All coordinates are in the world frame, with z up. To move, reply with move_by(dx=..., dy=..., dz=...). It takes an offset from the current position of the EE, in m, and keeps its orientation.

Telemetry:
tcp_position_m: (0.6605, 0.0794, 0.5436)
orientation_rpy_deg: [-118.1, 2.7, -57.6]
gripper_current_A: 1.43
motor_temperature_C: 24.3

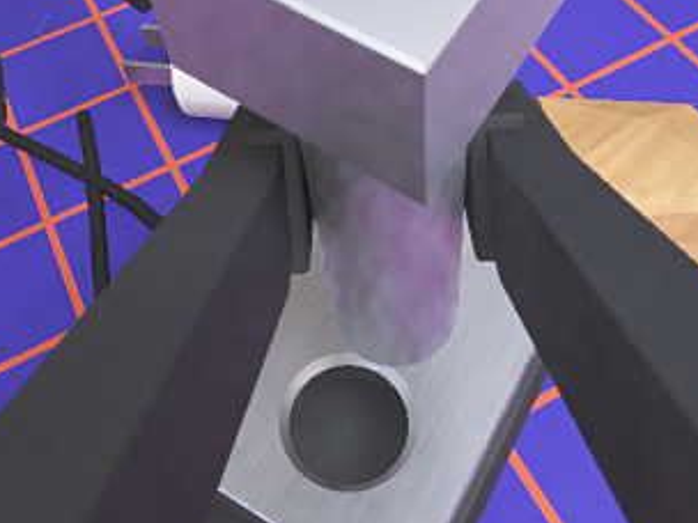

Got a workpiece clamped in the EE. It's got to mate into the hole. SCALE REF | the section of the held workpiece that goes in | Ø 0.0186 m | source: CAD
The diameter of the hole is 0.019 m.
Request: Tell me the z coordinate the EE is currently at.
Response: 0.5436 m
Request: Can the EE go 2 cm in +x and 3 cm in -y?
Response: move_by(dx=0.0200, dy=-0.0300, dz=0.0000)
